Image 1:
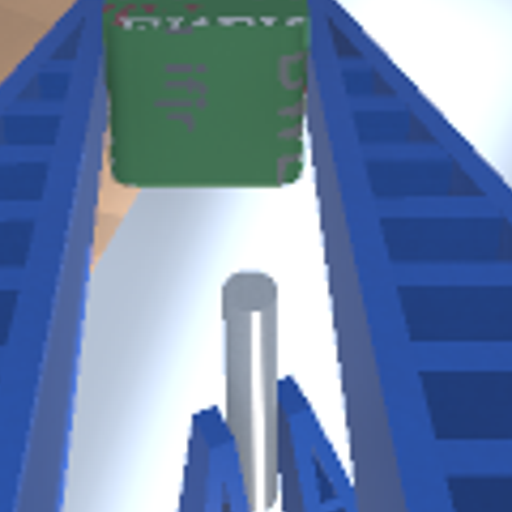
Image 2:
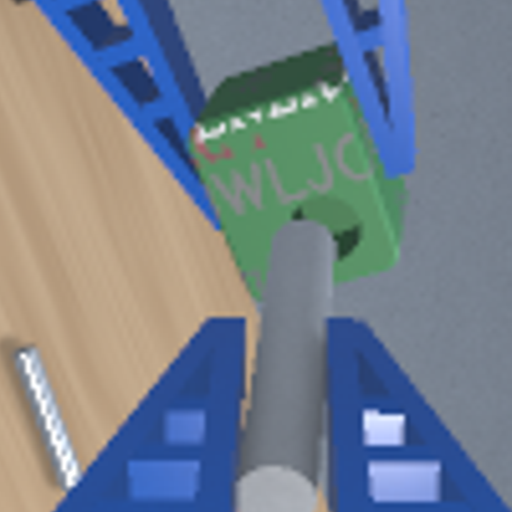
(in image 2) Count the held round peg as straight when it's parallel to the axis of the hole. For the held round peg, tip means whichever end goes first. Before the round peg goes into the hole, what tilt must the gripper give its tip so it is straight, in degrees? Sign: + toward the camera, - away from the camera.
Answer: -5°
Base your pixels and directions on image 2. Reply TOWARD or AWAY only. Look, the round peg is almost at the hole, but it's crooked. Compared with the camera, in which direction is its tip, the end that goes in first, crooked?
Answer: TOWARD
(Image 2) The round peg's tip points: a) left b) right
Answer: a
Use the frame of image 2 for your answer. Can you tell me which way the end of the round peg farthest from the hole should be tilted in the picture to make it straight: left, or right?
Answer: Left
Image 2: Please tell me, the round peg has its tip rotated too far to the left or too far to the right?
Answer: Too far to the left.
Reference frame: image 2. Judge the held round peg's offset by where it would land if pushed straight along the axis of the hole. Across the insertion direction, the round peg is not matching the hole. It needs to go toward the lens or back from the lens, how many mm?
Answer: Back from the lens, 8 mm.
